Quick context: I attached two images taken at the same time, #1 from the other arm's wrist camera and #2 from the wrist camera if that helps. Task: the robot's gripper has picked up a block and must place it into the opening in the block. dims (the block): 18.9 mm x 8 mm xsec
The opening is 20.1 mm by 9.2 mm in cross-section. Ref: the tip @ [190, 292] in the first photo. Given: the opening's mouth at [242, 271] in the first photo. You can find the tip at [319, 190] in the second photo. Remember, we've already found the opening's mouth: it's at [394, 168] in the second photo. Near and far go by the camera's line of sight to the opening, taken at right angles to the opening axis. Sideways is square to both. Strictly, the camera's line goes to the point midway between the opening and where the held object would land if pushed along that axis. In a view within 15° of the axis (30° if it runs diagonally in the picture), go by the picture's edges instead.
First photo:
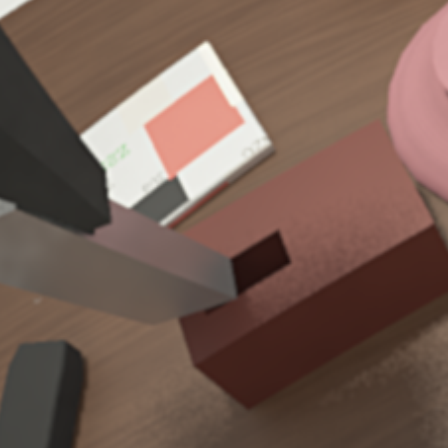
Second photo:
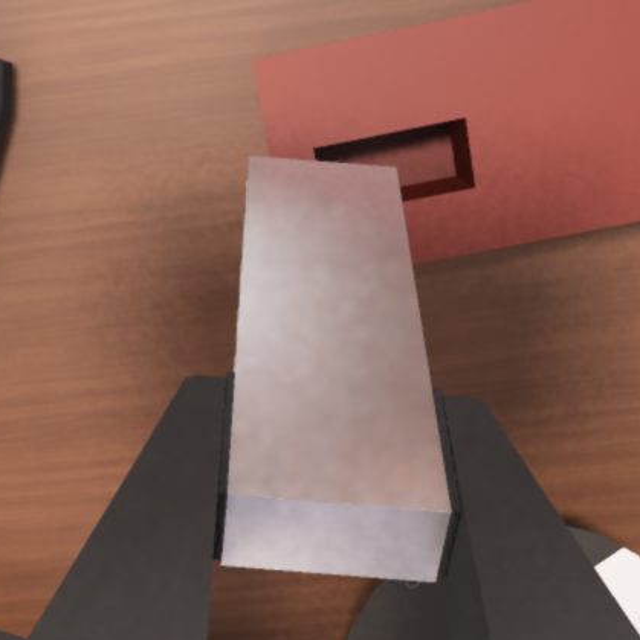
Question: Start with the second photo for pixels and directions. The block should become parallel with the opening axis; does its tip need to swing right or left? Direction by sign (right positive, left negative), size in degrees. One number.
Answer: -1
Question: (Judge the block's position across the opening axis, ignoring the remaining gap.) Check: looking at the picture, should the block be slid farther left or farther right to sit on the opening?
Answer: Farther right
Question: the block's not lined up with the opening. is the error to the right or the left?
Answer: to the left
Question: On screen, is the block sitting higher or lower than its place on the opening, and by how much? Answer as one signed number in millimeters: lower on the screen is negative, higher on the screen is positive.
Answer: -2.6 mm
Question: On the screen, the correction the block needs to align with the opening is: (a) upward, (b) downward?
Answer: (a) upward
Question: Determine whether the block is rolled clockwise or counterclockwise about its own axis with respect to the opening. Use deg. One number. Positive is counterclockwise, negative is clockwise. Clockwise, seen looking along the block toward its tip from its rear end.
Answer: -16
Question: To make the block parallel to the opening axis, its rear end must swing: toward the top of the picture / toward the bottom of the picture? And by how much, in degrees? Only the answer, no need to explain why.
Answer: up, 19°
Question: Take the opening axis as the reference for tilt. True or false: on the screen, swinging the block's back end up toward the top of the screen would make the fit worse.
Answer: False
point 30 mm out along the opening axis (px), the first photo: [166, 186]
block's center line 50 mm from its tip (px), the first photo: [43, 236]
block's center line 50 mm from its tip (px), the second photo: [328, 406]
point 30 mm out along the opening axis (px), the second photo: [421, 190]
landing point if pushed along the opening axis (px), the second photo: [318, 187]
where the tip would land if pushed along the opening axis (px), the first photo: [199, 300]
